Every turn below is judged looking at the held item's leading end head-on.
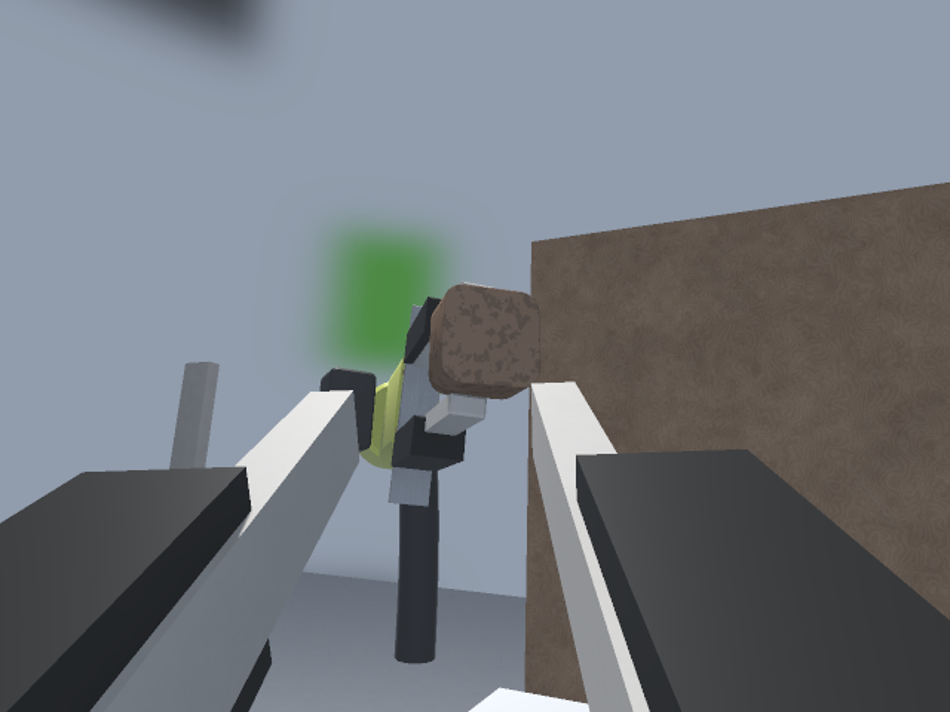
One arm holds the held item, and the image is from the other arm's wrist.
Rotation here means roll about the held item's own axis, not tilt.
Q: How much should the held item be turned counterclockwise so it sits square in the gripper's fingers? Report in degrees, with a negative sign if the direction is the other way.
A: -4
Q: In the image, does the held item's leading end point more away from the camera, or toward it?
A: Toward
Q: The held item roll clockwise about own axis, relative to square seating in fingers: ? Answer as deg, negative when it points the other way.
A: -4
